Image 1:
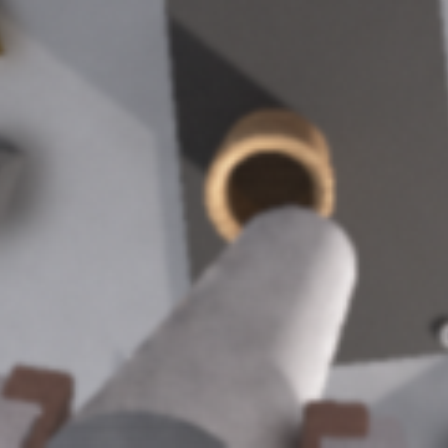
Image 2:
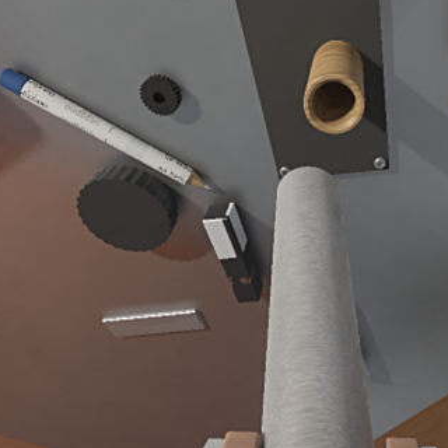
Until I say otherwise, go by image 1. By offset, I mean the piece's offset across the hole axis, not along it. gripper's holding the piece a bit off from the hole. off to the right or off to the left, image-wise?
to the right
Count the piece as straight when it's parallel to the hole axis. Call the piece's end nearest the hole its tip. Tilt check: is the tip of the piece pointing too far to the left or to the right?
right
